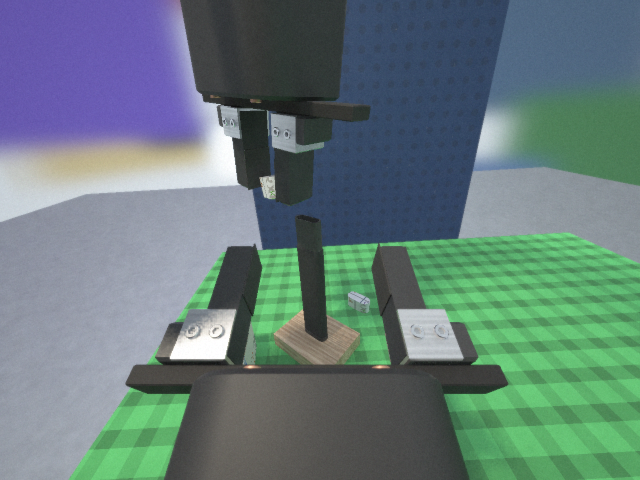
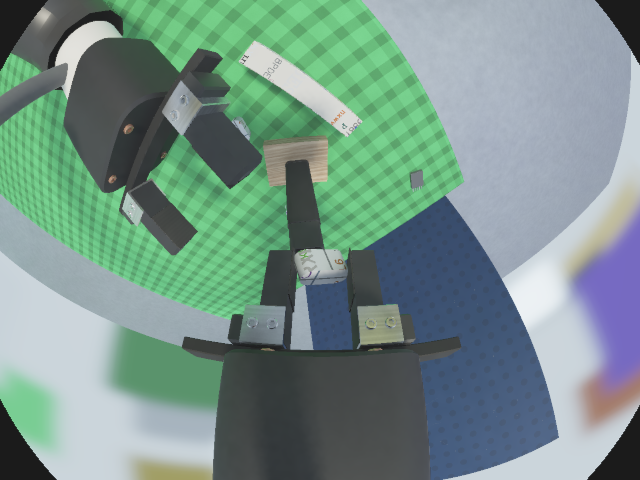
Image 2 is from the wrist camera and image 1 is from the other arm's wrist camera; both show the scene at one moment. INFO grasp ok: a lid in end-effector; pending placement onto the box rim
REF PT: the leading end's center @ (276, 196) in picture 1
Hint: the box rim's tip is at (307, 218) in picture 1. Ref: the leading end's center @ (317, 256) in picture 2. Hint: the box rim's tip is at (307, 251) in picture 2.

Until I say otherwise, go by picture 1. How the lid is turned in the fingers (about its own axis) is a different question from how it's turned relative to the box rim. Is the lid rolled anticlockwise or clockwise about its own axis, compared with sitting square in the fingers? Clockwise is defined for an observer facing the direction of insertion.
clockwise
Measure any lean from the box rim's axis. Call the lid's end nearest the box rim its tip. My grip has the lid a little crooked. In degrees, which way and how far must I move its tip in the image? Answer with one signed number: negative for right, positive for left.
6°
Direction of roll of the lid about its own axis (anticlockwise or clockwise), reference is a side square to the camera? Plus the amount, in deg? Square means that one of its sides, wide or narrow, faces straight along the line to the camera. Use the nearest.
15° anticlockwise
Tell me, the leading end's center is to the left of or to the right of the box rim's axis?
left
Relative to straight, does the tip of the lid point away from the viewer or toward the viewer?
toward
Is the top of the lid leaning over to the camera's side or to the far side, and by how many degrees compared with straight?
To the far side, 8 degrees.
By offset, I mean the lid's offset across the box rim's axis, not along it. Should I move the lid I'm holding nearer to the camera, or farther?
I should move it farther.
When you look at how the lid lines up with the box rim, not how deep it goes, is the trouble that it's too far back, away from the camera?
No
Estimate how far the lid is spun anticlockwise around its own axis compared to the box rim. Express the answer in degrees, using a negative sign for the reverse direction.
-22
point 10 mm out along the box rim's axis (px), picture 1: (306, 206)
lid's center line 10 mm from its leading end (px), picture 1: (272, 181)
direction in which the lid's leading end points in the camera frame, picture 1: [0.18, 0.94, 0.29]
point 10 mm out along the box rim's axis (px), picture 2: (309, 263)
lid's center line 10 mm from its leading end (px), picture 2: (323, 271)
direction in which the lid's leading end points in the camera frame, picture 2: [-0.32, -0.71, 0.63]
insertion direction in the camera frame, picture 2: [-0.14, -0.73, 0.67]
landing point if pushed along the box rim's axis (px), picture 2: (312, 226)
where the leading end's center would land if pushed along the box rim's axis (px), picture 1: (280, 228)
